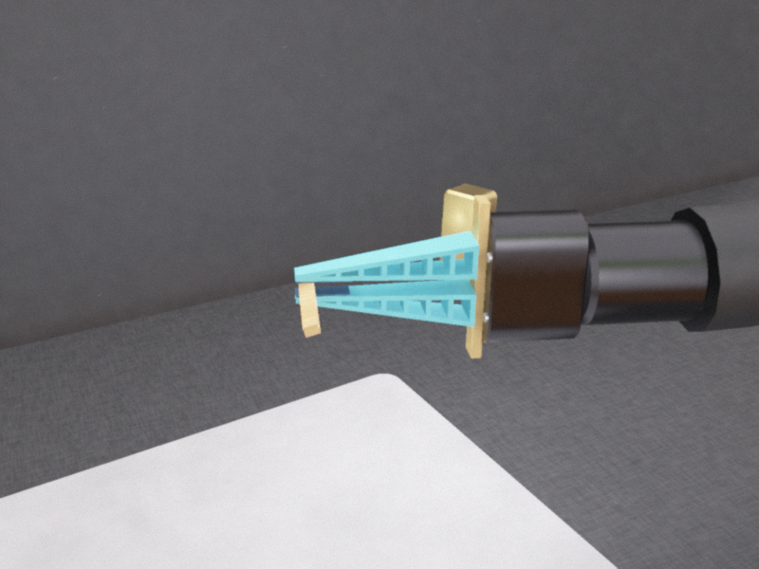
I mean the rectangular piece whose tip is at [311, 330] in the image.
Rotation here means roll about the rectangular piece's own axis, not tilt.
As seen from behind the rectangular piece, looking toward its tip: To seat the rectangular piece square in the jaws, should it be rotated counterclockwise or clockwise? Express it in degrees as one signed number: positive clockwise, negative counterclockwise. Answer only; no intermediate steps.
-15
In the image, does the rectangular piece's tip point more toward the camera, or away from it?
toward
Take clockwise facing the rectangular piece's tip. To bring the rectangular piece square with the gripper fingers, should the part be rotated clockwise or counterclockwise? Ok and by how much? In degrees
clockwise, 15°
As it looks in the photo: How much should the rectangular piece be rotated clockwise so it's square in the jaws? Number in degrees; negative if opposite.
15
